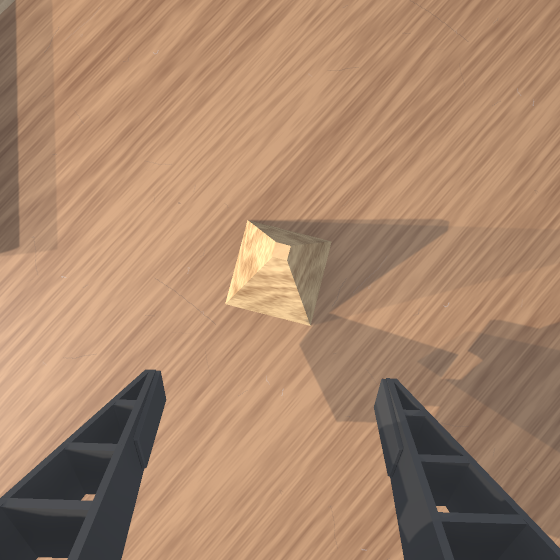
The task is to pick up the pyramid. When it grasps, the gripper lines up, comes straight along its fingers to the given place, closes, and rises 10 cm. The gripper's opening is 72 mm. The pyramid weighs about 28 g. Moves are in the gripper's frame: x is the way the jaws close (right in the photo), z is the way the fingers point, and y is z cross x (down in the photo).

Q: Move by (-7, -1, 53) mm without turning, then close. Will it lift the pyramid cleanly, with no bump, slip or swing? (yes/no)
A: yes
